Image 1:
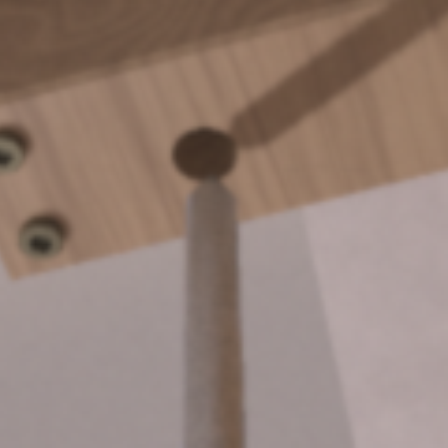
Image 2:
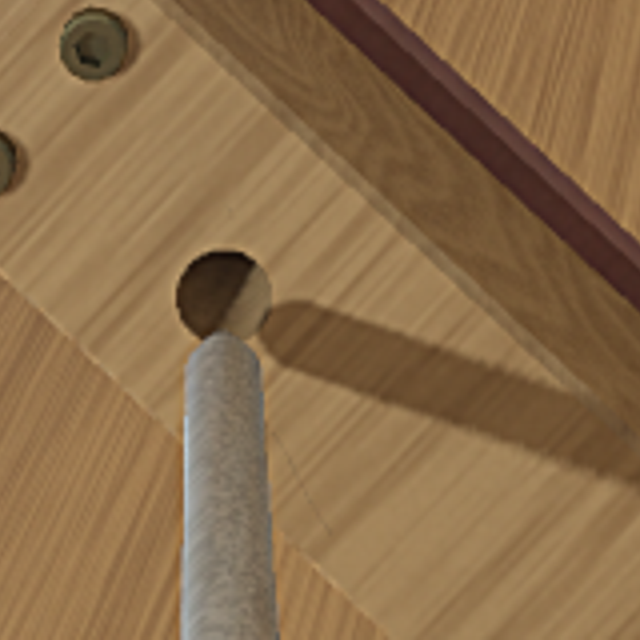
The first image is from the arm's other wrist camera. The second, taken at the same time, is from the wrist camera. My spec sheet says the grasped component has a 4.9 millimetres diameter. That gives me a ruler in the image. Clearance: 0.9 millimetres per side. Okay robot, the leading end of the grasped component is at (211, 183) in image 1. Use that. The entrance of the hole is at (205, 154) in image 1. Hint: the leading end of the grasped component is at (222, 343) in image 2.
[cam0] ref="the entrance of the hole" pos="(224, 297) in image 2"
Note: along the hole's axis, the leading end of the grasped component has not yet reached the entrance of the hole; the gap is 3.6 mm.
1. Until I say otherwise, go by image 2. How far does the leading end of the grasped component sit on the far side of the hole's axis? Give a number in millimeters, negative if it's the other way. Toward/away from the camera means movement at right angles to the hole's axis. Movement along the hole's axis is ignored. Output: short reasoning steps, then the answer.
Image 2: tip at (222, 343), hole at (224, 297)
Image 1: tip at (211, 183), hole at (205, 154)
Let g be the gap along the axis, d the offset away from image 2's camera, and s the offset to the right in image 2
s ≈ -0.2 mm
In image 2 it looks 2.6 mm out along the axis: 0.54 g + 0.84 d = 2.6
In image 1 it looks 0.6 mm across the axis (right is positive): 0.88 d + 0.48 s = 0.6
Solving: g = 3.6 mm, d = 0.8 mm
So: 0.8
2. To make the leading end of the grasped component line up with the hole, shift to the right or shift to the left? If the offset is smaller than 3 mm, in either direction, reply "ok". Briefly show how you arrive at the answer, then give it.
Tip at (222, 343), hole at (224, 297)
Gap along the axis ≈ 3.6 mm
Pushed straight in, it lands at (222, 308)
Its miss has a component of 2.3 px to the left
Scale that way ≈ 14.42 px/mm
Offset = 2.3 / 14.42 = 0.2 mm
So: ok
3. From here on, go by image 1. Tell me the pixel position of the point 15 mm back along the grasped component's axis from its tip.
(212, 299)
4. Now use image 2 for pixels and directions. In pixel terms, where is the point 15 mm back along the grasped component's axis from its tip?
(227, 524)
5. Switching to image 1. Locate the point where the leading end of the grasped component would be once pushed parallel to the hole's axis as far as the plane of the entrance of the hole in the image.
(210, 158)
